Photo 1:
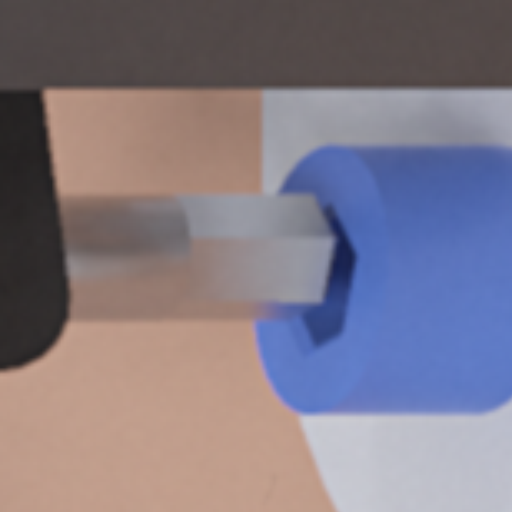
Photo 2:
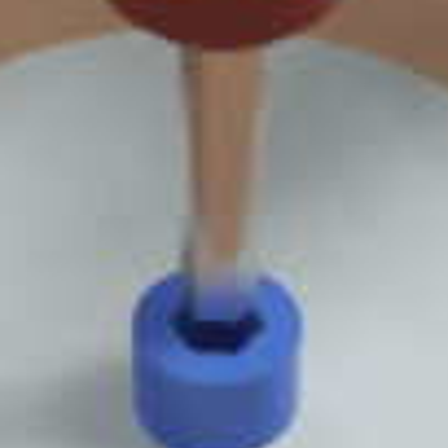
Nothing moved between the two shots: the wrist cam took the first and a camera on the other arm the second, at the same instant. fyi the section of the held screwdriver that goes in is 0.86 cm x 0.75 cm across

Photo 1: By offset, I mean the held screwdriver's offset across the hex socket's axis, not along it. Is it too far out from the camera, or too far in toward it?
Too far in toward the camera, 1.4 mm.
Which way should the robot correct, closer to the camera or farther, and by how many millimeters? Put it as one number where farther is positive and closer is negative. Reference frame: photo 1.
+1.4 mm
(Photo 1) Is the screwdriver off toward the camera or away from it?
toward
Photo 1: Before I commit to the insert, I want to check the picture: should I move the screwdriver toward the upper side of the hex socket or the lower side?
Move it toward the lower side in the picture.
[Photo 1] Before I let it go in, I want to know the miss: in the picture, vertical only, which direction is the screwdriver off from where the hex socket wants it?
Up
